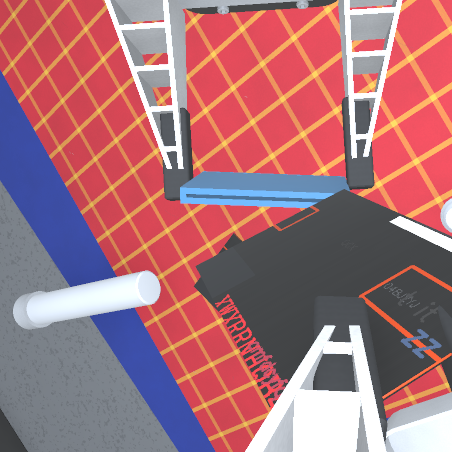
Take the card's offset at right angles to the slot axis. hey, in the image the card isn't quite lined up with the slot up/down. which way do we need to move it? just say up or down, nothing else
up
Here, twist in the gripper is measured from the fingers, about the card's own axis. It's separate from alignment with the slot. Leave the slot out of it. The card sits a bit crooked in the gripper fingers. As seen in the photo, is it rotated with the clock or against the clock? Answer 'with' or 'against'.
against
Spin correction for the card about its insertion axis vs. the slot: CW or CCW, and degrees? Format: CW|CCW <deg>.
CW 24.0
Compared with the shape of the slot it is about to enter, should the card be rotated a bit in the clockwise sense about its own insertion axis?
Yes
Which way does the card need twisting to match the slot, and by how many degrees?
Clockwise, 24.0°
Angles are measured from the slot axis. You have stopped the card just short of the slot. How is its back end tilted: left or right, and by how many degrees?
Right, 23.2°
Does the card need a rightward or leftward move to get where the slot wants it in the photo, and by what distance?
Leftward, 3.7 mm
